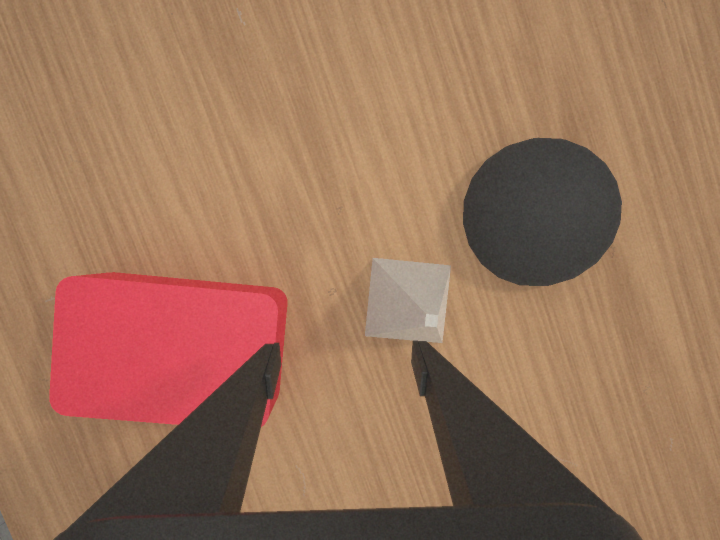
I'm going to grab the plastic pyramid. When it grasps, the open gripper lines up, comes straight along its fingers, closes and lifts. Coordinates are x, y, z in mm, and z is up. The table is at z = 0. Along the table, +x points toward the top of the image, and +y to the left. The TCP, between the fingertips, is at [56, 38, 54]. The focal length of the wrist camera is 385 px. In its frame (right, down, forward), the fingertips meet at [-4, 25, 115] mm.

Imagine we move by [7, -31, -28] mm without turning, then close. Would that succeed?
Yes.

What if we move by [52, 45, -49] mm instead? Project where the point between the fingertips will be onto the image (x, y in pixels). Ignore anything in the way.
[237, 196]

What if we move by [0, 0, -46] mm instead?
[346, 322]

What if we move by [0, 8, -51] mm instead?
[328, 320]

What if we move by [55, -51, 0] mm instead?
[520, 166]

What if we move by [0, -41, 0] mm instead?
[483, 350]

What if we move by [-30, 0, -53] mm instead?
[346, 386]

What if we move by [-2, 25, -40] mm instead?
[283, 332]
